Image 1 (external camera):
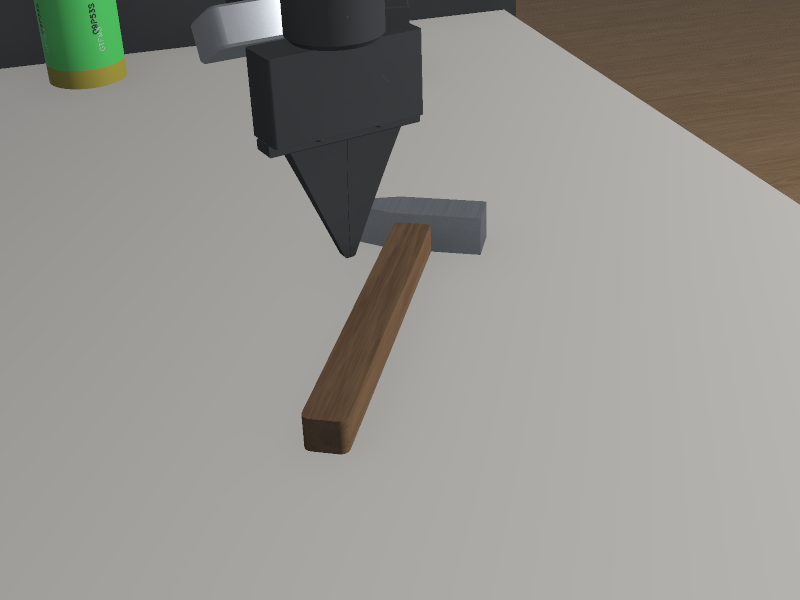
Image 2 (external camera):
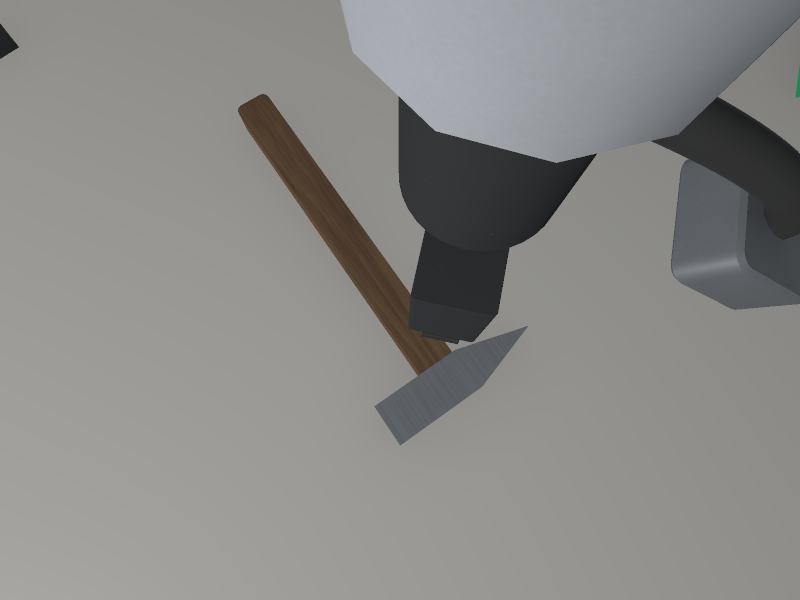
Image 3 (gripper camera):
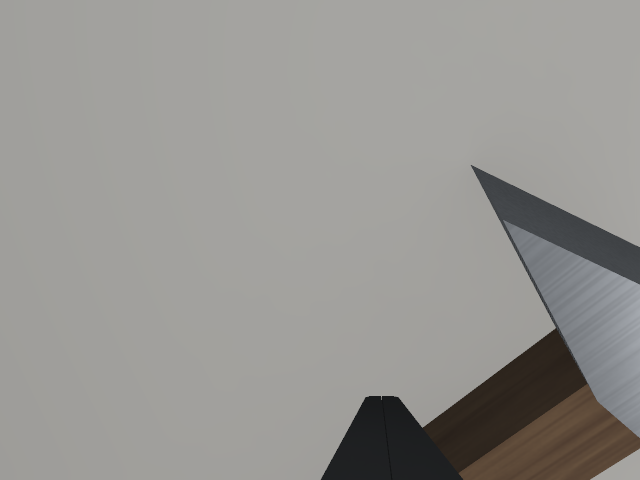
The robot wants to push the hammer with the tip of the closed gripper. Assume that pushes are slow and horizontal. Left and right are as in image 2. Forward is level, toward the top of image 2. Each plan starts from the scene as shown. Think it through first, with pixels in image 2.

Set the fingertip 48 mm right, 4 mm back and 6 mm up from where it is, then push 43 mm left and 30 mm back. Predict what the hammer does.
Center of mass: (429, 364)
Path: (536, 289) to (457, 344)
The line of the push goes through the center of mass.
That leaves almost no lever to turn it.
Answer: It slides along with almost no turn.

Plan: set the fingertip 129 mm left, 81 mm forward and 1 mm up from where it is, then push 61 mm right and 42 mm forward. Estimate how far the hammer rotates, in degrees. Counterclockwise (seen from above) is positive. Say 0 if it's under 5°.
Center of mass: (429, 364)
Path: (221, 151) to (328, 89)
Looking along the push, its line passes 171 mm left of the center of mass.
Pushing on the left turns it clockwise.
Answer: -18

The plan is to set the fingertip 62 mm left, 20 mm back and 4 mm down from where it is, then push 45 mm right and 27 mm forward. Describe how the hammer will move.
Center of mass: (429, 364)
Path: (329, 322) to (411, 274)
Looking along the push, its line passes 48 mm left of the center of mass.
Pushing on the left turns it clockwise.
Answer: It slides, and turns clockwise by about 30° (seen from above).

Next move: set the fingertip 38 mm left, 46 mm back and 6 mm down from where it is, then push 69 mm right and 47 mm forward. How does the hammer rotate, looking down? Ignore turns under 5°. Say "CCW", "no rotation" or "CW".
Center of mass: (429, 364)
Path: (373, 371) to (497, 286)
Looking along the push, its line passes 14 mm left of the center of mass.
Pushing on the left turns it clockwise.
Answer: CW
